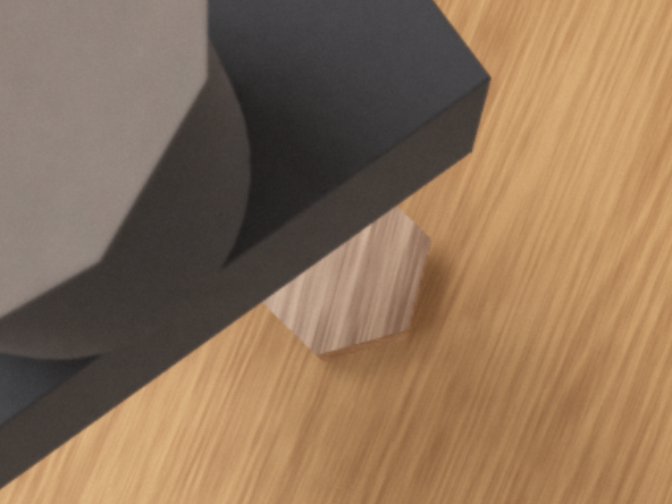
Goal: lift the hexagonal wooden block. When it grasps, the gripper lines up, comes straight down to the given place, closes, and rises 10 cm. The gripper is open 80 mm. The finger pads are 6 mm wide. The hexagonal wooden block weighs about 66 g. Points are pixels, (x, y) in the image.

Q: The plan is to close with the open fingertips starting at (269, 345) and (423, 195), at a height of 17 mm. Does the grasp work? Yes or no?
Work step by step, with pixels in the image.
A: Way in: clear.
The fingers overlap it by 21 mm from their tips.
Width at the pads: 56 mm
Once gripped, the pads press on it head-on.
Weight: about 66 g
Center of mass: (342, 271), 1 mm horizontally from the middle of where it's gripped
The pads can hold that.
Answer: Yes
